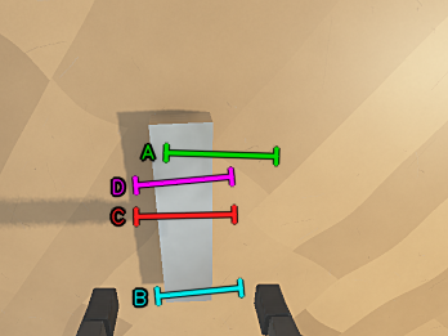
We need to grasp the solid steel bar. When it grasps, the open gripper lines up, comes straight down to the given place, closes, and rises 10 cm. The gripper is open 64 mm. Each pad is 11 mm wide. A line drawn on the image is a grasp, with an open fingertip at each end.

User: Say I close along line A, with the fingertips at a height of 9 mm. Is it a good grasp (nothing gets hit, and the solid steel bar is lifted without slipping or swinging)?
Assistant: No.
